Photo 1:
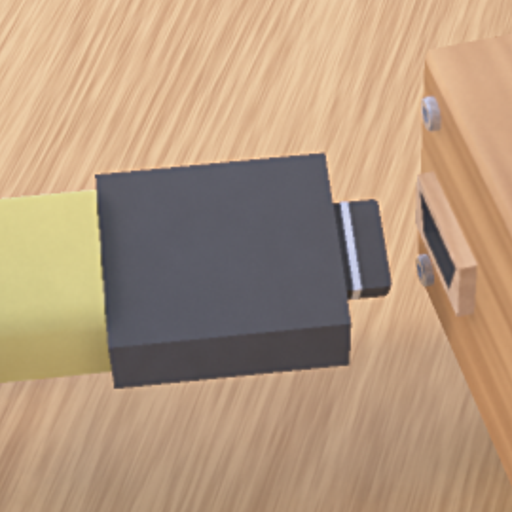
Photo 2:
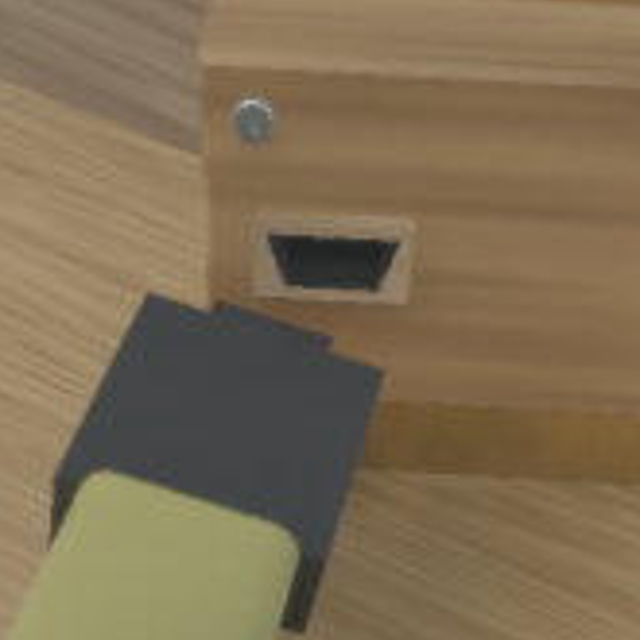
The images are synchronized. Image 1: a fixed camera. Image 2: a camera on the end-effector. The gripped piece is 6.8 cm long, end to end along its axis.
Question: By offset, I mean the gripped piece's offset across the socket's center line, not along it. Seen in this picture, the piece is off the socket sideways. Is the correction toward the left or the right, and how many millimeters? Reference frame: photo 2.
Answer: Toward the right, 5.7 mm

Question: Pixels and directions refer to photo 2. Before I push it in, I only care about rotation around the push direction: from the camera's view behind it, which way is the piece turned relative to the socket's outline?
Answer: Clockwise

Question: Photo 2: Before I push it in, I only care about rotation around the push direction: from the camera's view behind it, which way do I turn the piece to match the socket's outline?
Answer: Counterclockwise

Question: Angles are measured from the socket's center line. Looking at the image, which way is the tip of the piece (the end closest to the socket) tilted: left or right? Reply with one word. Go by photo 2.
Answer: right

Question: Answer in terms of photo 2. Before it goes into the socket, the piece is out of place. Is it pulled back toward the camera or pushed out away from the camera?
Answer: Pushed out

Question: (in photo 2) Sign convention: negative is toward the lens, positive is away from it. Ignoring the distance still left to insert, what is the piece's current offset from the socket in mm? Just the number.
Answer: 6.7

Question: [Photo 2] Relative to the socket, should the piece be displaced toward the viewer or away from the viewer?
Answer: Toward the viewer
